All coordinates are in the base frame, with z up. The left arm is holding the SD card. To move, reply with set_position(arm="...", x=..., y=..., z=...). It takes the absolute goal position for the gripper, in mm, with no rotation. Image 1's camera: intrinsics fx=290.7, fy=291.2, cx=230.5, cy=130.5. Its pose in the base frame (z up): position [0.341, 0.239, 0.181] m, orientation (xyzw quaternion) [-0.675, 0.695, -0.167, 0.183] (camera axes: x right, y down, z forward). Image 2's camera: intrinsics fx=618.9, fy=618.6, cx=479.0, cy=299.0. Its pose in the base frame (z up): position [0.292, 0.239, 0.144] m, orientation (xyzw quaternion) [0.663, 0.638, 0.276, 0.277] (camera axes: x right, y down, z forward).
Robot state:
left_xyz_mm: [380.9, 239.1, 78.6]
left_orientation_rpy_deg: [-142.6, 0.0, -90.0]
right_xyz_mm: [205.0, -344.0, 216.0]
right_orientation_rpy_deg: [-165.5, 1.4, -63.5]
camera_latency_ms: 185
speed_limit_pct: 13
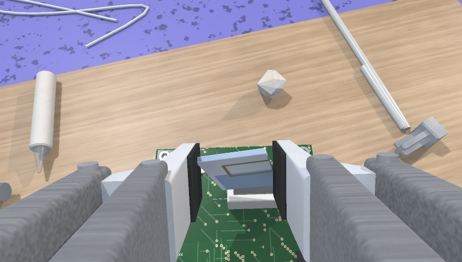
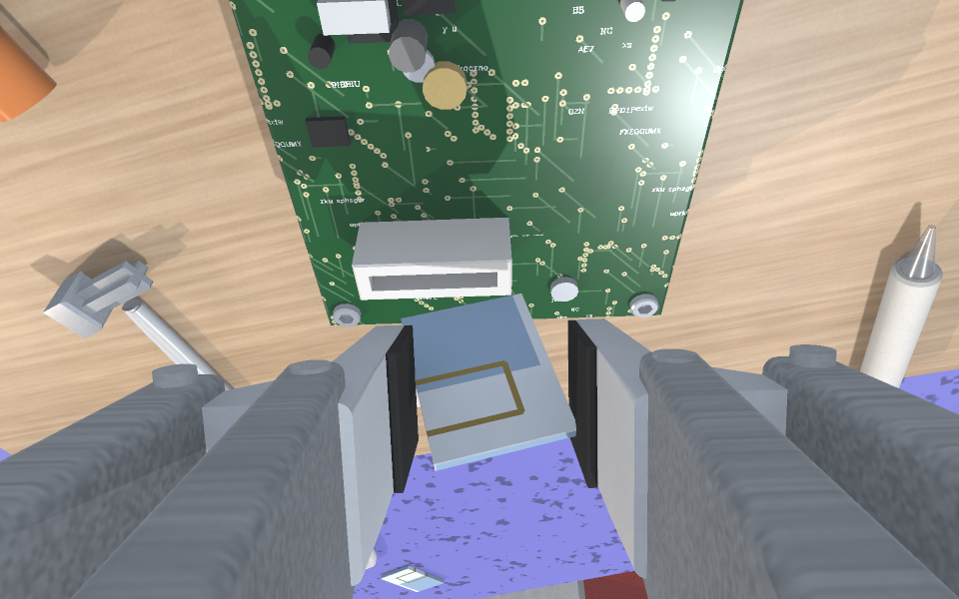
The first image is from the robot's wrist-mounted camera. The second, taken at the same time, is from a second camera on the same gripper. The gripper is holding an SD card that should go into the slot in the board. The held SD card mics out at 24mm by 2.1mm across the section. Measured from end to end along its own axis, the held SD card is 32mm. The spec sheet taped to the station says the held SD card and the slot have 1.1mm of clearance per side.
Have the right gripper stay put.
set_position(arm="right", x=205.0, y=-344.0, z=216.0)
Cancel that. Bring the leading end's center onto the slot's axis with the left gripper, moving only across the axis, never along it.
set_position(arm="left", x=381.4, y=233.2, z=78.6)
